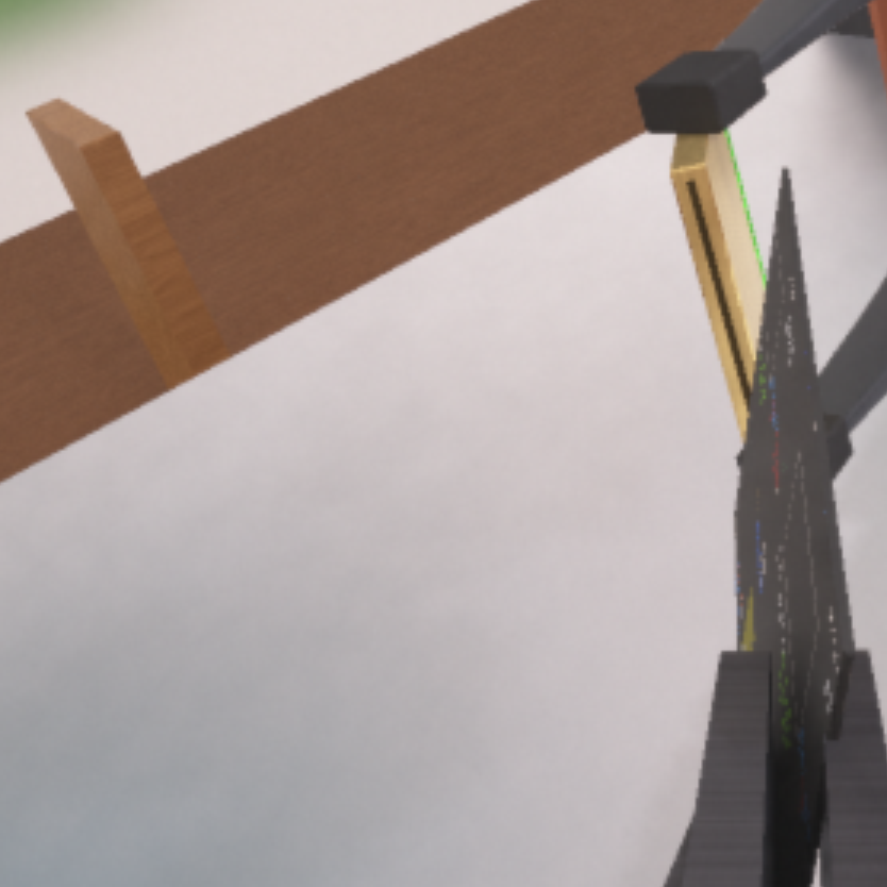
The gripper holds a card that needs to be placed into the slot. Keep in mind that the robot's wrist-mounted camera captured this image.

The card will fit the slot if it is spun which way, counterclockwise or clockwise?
counterclockwise

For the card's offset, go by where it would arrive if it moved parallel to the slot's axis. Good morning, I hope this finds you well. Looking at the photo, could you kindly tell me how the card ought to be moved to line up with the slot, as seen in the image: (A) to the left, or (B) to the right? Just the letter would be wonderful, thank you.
A

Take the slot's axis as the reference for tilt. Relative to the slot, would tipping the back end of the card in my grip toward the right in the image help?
No

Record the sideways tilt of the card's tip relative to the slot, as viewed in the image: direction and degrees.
Left, 2°

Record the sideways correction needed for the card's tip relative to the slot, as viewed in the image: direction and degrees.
Right, 2°

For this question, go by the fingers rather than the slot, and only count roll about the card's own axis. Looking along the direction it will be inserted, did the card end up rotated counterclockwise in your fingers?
No

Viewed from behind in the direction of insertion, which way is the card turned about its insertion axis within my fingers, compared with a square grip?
Clockwise

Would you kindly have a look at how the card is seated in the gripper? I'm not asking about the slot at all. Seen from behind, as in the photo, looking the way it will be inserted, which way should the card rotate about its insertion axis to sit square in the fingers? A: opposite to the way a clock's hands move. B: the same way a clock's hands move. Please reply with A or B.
A

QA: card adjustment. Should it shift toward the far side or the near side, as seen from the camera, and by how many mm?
Far side, 8 mm
